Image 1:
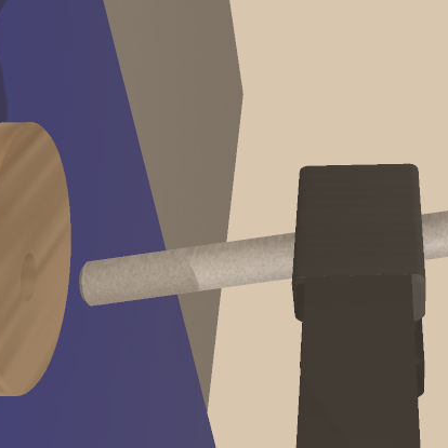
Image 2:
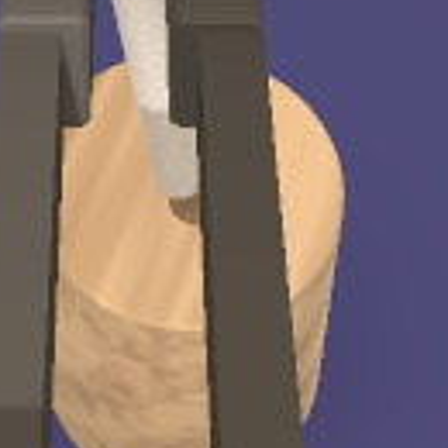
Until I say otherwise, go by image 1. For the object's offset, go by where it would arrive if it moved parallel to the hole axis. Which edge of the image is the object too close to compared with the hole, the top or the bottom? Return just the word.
bottom
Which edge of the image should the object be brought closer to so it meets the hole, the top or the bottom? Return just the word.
top
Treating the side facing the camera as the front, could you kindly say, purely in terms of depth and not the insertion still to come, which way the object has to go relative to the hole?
Toward the back
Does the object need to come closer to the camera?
No.
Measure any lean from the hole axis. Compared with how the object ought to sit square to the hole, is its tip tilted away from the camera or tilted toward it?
Away from the camera
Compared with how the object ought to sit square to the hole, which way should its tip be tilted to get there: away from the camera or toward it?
Toward it
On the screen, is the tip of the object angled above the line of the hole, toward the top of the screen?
No
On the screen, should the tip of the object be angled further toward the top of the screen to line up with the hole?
Yes
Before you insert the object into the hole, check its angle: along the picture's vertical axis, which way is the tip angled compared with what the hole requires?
Down
